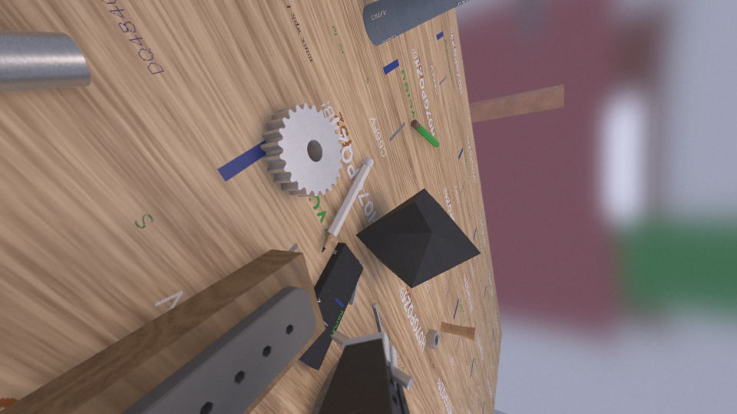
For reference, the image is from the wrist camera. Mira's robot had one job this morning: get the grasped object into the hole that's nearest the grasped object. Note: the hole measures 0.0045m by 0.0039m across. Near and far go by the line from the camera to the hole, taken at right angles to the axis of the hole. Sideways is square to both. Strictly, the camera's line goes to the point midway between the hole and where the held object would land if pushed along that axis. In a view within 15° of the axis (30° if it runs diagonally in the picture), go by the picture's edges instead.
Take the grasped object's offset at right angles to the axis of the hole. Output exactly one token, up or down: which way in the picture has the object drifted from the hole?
up

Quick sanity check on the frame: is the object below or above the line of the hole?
Above

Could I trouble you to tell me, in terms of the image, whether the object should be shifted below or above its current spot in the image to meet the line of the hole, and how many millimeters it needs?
Below, 3.1 mm

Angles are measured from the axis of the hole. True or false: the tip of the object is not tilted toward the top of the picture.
False

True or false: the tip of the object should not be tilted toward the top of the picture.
True

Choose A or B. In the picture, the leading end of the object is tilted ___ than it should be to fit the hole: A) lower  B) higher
B
